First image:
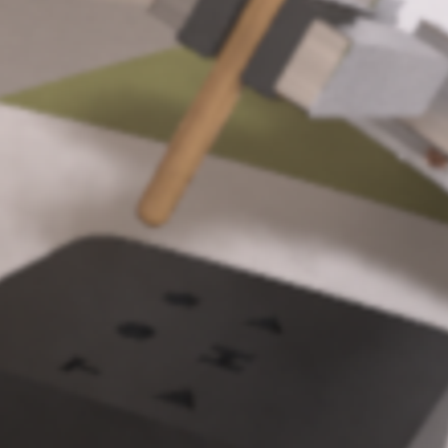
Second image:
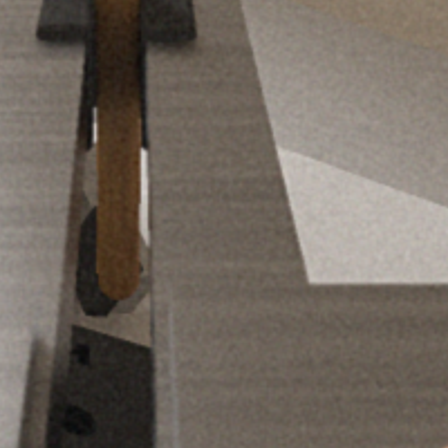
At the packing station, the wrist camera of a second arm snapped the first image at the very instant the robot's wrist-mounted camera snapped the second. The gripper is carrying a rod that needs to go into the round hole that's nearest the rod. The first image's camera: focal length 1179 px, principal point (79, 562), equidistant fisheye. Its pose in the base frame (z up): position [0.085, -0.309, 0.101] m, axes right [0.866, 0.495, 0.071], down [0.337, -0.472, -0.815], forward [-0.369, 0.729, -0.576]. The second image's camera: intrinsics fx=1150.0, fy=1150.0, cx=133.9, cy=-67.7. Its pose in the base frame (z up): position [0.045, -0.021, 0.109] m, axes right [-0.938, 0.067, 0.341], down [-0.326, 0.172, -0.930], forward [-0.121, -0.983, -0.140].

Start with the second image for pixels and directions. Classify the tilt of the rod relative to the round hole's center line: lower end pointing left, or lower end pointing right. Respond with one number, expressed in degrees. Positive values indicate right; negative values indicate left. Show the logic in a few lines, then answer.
Lower end at (119, 295)
30 mm back along its center line: (118, 79)
If it were straight, that would be at (201, 80)
The difference has a component of 76.6 px left
At about 8.27 px/mm, that's 76.6 / 8.27 = 9.3 mm
Its back end leans asin(9.3 / 30) = 18° that way, so its lower end points right
=> +18
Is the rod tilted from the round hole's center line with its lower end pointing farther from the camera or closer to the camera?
farther
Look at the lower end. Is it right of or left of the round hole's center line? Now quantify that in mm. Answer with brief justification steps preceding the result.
Lower end at (119, 295), round hole at (73, 419)
Gap along the axis ≈ 17.7 mm
Pushed straight in, it lands at (72, 417)
Its miss has a component of 1.3 px left
Scale that way ≈ 7.8 px/mm
Offset = 1.3 / 7.8 = 0.2 mm
=> left, 0.2 mm
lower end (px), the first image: (145, 224)
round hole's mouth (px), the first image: (135, 330)
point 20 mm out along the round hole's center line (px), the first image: (148, 209)
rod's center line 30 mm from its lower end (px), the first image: (243, 52)
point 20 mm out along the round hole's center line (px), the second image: (126, 281)
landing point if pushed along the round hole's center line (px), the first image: (135, 331)
